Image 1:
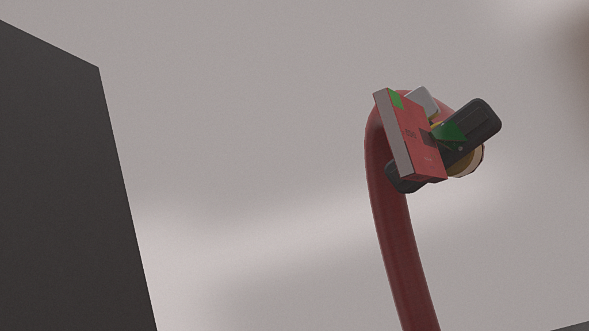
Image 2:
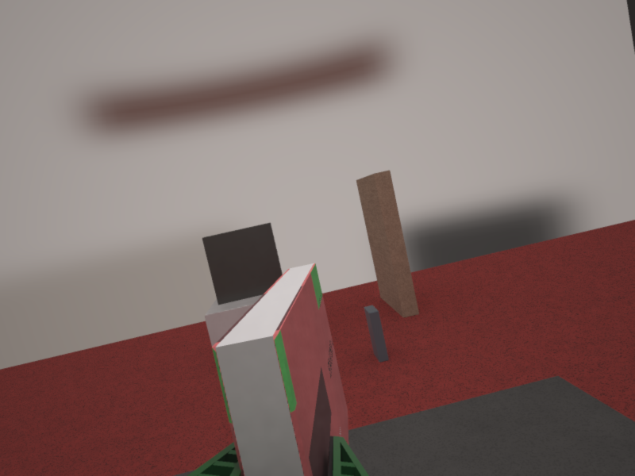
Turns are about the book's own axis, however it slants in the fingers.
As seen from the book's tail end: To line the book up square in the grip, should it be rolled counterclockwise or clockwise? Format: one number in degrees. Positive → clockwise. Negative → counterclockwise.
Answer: 17
